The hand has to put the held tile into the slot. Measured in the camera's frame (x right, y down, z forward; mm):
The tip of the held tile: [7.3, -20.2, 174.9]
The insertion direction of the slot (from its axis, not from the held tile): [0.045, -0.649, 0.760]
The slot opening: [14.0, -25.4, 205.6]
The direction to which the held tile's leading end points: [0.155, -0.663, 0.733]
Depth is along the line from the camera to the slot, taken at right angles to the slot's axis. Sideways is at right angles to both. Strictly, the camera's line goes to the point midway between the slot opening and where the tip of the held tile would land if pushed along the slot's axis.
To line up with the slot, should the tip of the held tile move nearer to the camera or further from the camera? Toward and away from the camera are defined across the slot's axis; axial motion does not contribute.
further

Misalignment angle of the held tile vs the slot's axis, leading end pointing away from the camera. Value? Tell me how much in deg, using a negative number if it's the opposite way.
-1

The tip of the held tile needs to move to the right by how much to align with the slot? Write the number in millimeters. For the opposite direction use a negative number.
5.0

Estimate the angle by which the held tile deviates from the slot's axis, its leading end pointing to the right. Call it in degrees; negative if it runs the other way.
6
